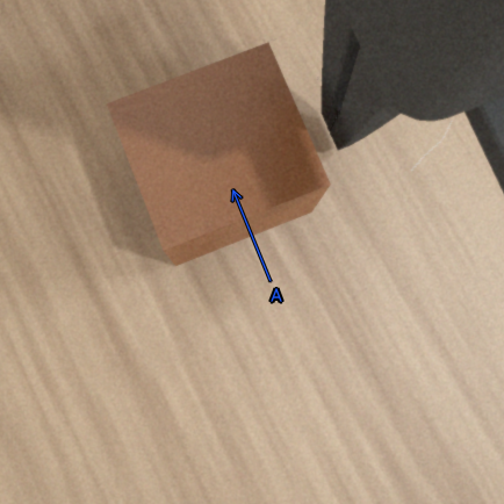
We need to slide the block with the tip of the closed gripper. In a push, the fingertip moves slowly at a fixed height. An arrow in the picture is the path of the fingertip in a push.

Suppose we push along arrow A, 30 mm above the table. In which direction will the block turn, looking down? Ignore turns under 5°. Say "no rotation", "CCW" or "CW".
no rotation
